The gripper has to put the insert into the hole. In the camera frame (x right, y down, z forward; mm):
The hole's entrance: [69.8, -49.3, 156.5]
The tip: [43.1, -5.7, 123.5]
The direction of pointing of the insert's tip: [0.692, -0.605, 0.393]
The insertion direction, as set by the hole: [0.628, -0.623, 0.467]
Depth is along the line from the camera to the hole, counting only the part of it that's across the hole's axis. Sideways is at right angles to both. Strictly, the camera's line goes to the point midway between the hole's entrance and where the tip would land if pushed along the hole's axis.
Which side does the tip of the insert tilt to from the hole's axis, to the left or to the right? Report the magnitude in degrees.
right, 4 degrees
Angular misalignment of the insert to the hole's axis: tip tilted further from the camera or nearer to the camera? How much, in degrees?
nearer, 4 degrees
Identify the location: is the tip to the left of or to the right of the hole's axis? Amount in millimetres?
right, 13.1 mm
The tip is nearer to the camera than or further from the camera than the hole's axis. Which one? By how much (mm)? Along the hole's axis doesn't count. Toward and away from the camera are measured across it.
nearer, 3.3 mm
